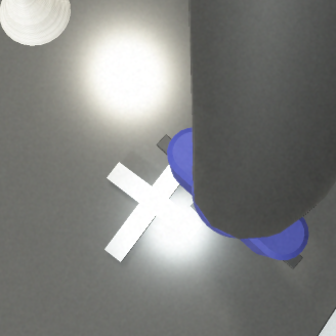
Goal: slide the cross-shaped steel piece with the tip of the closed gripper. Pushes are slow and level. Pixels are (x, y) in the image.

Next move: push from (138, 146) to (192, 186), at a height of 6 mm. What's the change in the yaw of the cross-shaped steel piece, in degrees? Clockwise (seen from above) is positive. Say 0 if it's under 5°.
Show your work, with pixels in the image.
In the image, it goes mostly right.
The center of mass is at (154, 201).
The push's line passes above the center of mass.
Pushing right, above the center of mass, turns it clockwise.
Answer: 31
